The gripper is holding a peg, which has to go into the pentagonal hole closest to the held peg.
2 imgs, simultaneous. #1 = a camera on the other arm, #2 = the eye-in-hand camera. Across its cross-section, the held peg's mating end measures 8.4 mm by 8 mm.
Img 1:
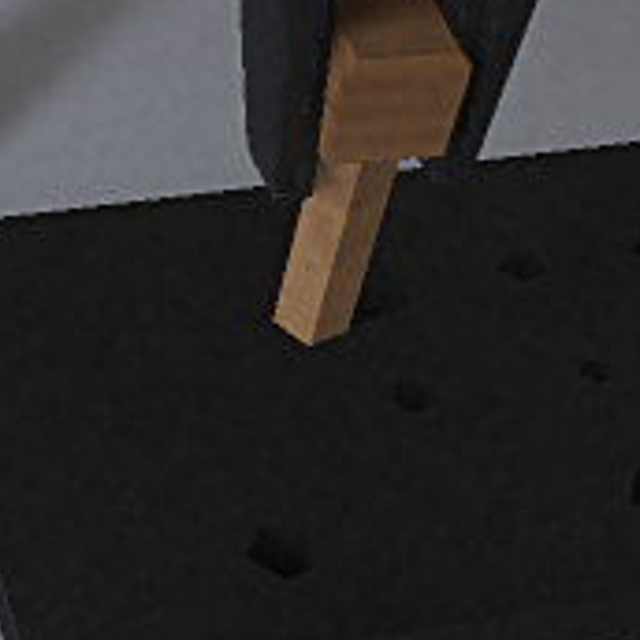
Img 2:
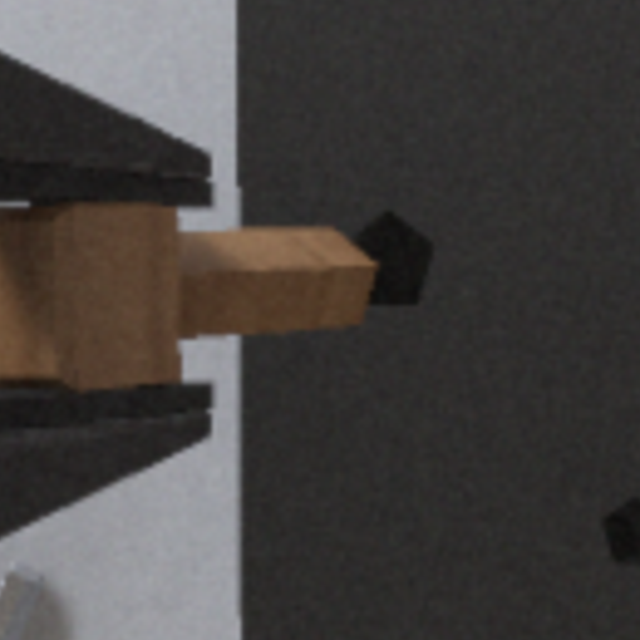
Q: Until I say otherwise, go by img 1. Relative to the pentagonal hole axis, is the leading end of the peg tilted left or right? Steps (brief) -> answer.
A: Leading end at [309, 320]
30 mm back along its center line: [367, 112]
If it were straight, that would be at [341, 82]
The difference has a component of 30.0 px right
At about 10.0 px/mm, that's 30.0 / 10.0 = 3.0 mm
Its tail end leans asin(3.0 / 30) = 6° that way, so its leading end points left
=> Left
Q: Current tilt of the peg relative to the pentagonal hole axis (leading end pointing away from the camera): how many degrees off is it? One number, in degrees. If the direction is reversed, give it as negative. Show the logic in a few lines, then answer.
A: Leading end at [309, 320]
30 mm back along its center line: [367, 112]
If it were straight, that would be at [341, 82]
The difference has a component of 22.9 px towards the camera
At about 4.99 px/mm, that's 22.9 / 4.99 = 4.6 mm
Its tail end leans asin(4.6 / 30) = 9° that way, so its leading end points away from the camera
=> 9
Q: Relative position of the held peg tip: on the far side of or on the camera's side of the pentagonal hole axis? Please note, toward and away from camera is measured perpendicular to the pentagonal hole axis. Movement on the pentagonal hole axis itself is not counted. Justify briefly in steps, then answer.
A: Img 1: leading end at [309, 320], pentagonal hole at [286, 550]
Img 2: leading end at [337, 281], pentagonal hole at [388, 262]
Let g be the gap along the axis, d the offset away from img 1's camera, and s the offset to the right in img 1
s ≈ -0.9 mm
In img 1 it looks 26.1 mm out along the axis: 0.74 g + 0.68 d = 26.1
In img 2 it looks 4.2 mm out along the axis: 0.38 g - 0.87 d + 0.33 s = 4.2
Solving: g = 28.6 mm, d = 7.3 mm
=> Far side
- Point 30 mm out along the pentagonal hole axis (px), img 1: [313, 350]
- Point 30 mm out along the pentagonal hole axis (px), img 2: [252, 257]
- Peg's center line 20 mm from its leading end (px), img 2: [189, 289]
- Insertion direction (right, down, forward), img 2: [0.29, 0.00, 0.96]
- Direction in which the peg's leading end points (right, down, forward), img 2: [0.46, -0.03, 0.89]
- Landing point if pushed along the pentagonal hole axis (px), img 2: [457, 283]
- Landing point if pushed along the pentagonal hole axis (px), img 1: [284, 509]
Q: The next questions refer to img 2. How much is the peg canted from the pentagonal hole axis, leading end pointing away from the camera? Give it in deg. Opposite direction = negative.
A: -10
